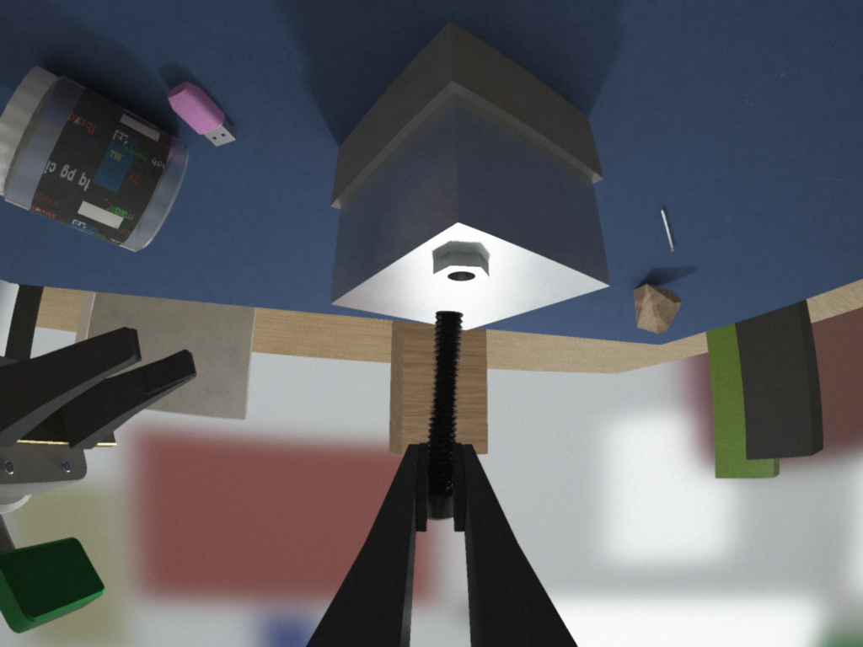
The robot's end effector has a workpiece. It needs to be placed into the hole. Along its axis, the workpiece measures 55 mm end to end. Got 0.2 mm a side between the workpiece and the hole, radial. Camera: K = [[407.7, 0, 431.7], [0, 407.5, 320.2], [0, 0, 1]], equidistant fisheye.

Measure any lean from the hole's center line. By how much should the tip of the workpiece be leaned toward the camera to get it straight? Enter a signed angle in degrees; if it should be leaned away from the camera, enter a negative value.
-6°
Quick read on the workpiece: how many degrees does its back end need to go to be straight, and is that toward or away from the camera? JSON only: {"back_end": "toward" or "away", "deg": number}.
{"back_end": "toward", "deg": 6}
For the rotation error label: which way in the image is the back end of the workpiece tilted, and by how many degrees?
Left, 3°
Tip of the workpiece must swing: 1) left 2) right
1
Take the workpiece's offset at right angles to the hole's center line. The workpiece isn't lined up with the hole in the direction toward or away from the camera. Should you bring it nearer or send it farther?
Farther
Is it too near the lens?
Yes
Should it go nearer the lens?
No
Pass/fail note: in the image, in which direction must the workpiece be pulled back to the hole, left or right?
Right
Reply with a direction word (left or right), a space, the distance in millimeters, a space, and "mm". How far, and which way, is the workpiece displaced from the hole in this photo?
left 3.4 mm
